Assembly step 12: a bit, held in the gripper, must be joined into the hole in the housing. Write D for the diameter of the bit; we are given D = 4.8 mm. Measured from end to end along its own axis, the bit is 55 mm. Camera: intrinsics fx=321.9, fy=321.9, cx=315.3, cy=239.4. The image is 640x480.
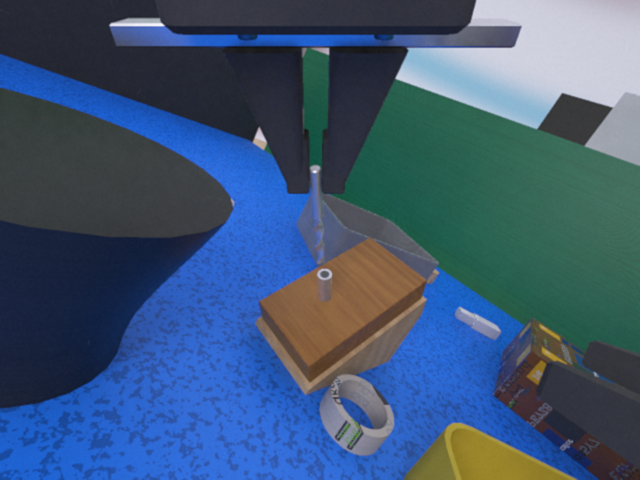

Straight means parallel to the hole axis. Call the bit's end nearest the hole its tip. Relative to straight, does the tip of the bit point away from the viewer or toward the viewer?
away
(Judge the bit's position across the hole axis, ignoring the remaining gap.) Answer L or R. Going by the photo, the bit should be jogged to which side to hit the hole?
R
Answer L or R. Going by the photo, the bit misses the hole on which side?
L
